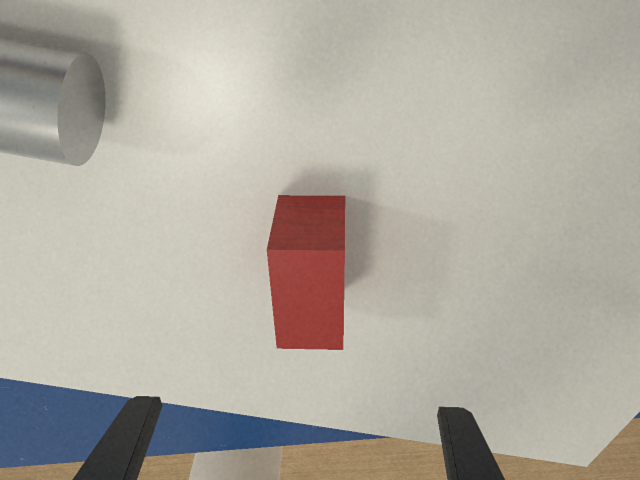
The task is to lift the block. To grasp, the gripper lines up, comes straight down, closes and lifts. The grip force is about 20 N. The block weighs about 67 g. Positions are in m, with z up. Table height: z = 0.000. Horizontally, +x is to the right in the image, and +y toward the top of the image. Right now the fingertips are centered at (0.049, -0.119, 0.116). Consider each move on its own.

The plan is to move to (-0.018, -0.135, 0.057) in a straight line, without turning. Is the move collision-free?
Yes

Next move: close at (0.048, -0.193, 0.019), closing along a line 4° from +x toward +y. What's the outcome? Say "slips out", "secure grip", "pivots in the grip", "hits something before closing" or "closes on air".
closes on air

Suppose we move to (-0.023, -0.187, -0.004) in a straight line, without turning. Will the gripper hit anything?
Yes.

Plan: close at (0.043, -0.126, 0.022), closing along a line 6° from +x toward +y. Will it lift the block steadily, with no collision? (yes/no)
yes

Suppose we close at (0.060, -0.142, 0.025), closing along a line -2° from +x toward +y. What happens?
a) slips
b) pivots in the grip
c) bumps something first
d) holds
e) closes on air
d

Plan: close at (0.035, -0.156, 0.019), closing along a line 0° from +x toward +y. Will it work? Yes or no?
Yes

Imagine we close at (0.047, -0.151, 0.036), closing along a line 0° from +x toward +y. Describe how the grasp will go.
It's held firmly, and lifts cleanly.

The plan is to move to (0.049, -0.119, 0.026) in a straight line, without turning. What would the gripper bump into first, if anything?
Nothing

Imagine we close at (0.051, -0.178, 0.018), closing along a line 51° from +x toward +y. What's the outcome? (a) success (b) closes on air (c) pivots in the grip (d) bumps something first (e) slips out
e

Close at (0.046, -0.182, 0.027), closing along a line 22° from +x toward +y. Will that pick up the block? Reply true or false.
false

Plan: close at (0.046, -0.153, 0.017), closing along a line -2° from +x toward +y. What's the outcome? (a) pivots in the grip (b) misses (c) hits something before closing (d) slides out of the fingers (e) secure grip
e

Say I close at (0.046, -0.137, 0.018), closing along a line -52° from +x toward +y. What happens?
It slips out as the fingers close.

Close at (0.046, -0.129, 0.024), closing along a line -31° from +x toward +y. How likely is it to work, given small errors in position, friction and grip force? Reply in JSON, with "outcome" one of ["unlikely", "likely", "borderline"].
{"outcome": "borderline"}
